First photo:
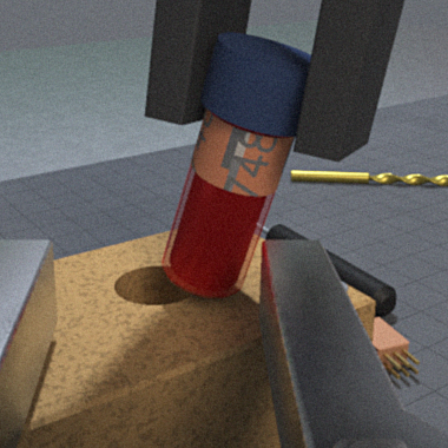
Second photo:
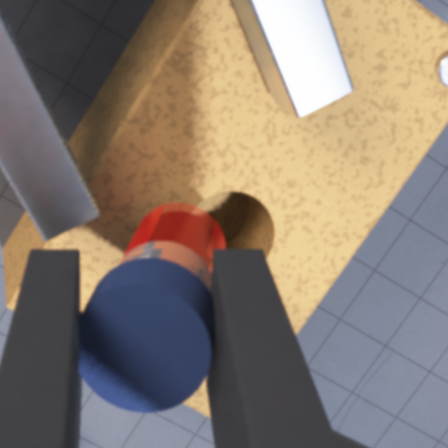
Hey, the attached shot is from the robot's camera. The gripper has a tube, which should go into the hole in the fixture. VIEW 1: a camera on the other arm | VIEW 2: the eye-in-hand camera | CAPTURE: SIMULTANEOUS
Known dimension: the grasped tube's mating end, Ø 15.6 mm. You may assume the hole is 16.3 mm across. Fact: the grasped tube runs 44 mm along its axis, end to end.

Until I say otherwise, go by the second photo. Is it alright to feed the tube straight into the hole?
Not yet. Swing the tube's back end 17° right, pivoting on its tip. Move the tube 9.3 mm right. Then push it straight in.
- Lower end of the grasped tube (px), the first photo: x=201, y=275
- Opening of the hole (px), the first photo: x=156, y=284
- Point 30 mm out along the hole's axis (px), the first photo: x=152, y=132
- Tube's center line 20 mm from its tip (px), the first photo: x=232, y=180
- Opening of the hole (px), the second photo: x=229, y=236
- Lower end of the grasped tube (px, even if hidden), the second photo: x=180, y=245
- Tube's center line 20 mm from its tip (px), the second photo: x=164, y=287
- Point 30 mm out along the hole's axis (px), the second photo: x=272, y=294
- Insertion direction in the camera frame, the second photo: [-0.12, -0.36, 0.93]
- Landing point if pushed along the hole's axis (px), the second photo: x=176, y=239
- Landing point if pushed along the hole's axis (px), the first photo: x=201, y=293
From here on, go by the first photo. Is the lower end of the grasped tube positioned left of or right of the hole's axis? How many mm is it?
8.4 mm right
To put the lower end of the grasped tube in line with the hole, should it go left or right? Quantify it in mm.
8.4 mm left
